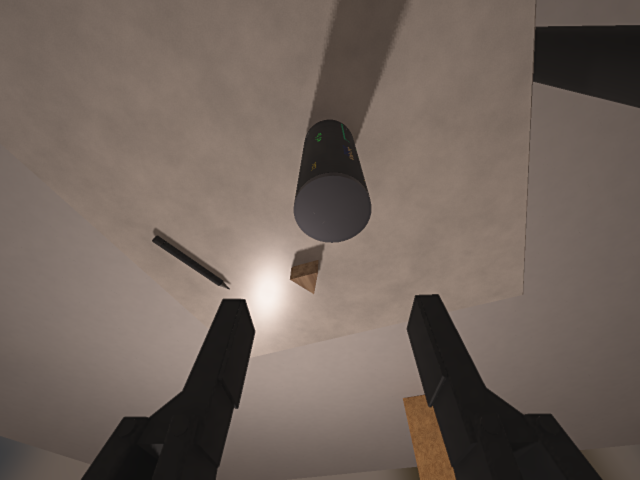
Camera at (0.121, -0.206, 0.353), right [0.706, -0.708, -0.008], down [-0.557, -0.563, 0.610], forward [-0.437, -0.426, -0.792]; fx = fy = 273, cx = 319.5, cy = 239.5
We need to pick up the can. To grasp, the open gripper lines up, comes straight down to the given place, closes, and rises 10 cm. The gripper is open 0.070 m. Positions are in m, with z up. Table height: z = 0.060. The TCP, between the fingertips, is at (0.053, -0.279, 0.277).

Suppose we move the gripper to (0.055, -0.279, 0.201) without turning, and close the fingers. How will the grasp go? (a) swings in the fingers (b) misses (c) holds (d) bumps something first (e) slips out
b
